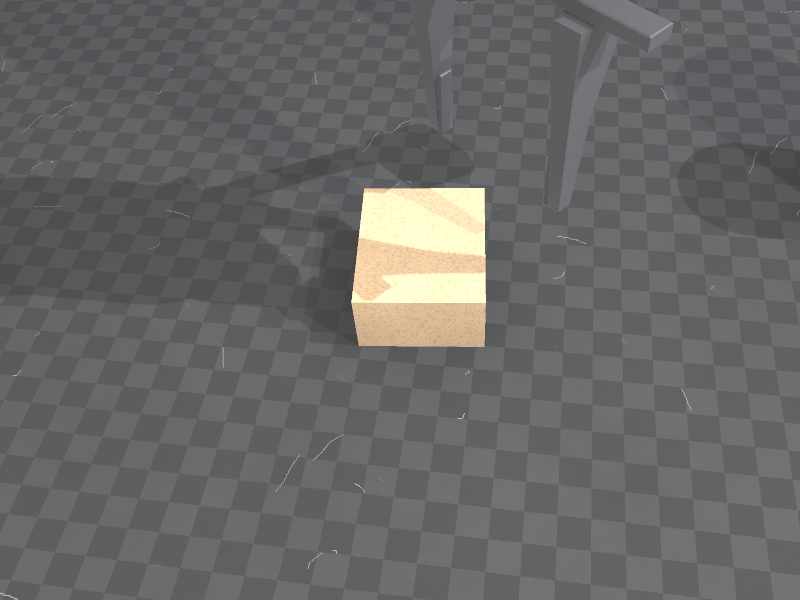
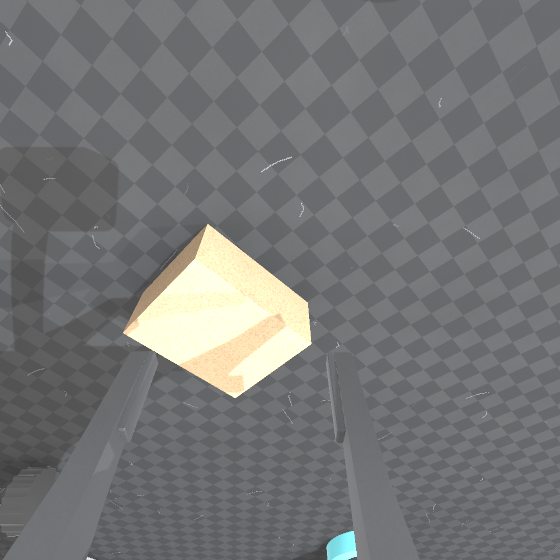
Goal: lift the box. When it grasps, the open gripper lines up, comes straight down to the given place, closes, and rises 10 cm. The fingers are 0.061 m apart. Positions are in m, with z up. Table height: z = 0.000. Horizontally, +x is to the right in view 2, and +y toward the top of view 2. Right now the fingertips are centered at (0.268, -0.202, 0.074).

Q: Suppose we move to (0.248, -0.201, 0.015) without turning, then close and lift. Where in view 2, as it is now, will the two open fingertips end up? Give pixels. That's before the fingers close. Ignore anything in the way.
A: (147, 265) and (272, 265)

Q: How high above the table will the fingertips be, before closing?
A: 0.015 m

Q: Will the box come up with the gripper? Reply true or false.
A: false

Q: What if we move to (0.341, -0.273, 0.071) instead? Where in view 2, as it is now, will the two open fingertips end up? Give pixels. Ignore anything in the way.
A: (338, 457) and (467, 458)

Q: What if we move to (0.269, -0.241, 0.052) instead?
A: (186, 380) and (316, 380)
